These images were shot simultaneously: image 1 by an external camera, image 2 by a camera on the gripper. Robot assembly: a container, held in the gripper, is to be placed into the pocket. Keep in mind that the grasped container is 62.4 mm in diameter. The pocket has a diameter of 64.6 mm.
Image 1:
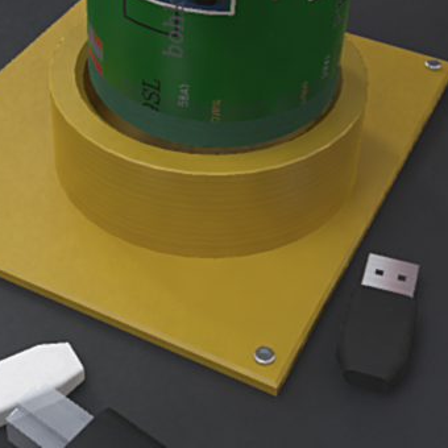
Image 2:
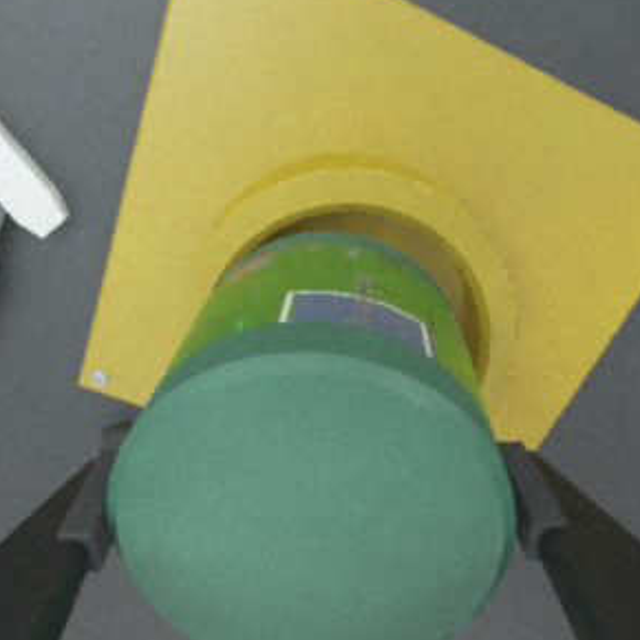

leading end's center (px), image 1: (212, 68)
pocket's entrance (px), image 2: (346, 355)
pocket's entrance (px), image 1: (208, 68)
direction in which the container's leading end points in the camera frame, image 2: [0.04, -0.55, 0.84]
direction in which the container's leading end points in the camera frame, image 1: [-0.02, 0.78, 0.62]
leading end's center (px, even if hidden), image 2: (328, 365)
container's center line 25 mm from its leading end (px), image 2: (322, 417)
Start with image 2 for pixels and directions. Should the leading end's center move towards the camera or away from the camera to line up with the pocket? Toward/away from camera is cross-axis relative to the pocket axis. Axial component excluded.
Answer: towards
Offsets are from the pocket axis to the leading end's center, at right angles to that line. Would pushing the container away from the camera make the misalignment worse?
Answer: Yes
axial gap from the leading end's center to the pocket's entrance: 3 mm
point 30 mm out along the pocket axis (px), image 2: (351, 414)
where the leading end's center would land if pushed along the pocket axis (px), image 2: (328, 360)
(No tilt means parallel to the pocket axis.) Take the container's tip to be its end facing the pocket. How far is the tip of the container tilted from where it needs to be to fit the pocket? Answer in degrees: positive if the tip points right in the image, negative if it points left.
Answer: +3°
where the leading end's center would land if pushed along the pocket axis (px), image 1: (212, 78)
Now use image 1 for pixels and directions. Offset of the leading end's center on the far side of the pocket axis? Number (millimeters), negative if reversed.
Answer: -4
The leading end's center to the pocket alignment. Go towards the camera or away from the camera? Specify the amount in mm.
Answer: 4 mm away
